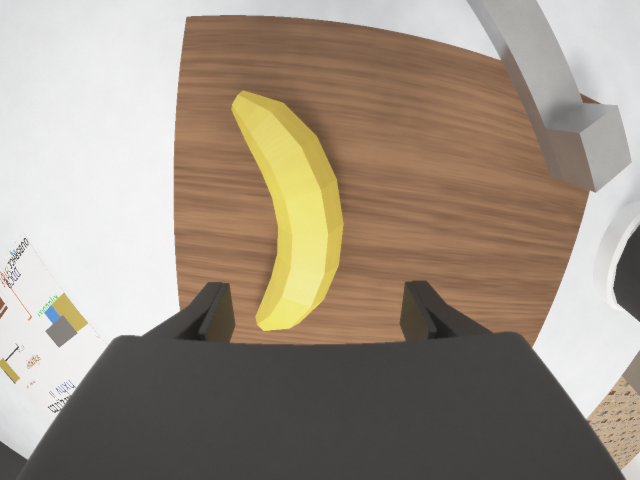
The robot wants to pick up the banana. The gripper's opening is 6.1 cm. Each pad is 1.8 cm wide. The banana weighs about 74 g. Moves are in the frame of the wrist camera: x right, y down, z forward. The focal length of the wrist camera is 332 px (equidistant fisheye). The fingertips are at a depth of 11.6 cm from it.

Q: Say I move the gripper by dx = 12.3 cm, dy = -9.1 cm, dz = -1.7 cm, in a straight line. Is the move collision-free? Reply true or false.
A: true

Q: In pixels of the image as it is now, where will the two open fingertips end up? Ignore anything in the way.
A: [548, 72] and [633, 100]

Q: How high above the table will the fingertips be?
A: 5.8 cm
